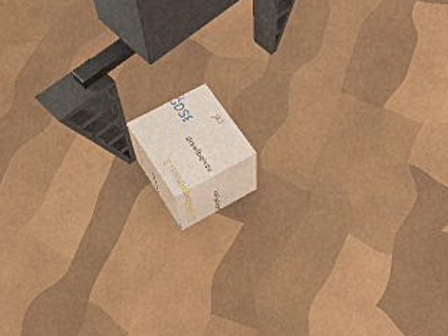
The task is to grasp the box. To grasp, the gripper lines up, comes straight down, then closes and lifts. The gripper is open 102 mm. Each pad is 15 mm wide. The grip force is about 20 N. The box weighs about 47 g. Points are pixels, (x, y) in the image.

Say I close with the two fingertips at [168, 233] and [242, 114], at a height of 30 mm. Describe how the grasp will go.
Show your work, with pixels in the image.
Way in: clear.
The fingers overlap it by 18 mm from their tips.
Width at the pads: 72 mm
Once gripped, the pads press on it about 15° from head-on.
Weight: about 47 g
Center of mass: [193, 157], 18 mm horizontally from the middle of where it's gripped
The pads can hold that.
Answer: It's held firmly, and lifts cleanly.
